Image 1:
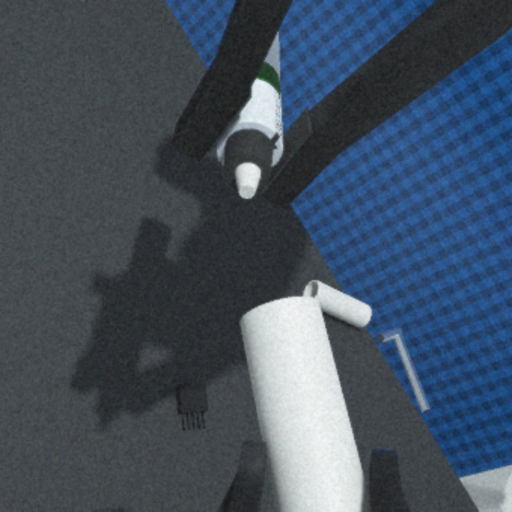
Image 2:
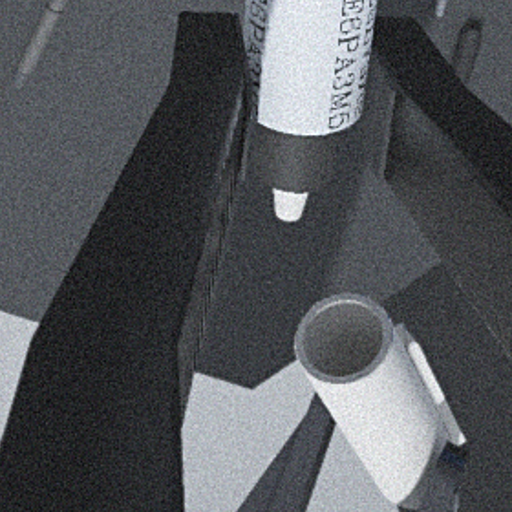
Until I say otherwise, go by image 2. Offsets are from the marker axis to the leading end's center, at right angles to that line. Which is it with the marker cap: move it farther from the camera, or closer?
Move it closer to the camera, 7.9 mm.
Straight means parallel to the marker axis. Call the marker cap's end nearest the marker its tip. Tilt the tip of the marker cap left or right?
Right
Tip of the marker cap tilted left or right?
Left
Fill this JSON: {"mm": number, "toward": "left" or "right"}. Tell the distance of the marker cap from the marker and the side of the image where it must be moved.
{"mm": 12.1, "toward": "left"}
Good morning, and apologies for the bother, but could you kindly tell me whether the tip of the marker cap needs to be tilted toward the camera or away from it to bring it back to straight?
Away
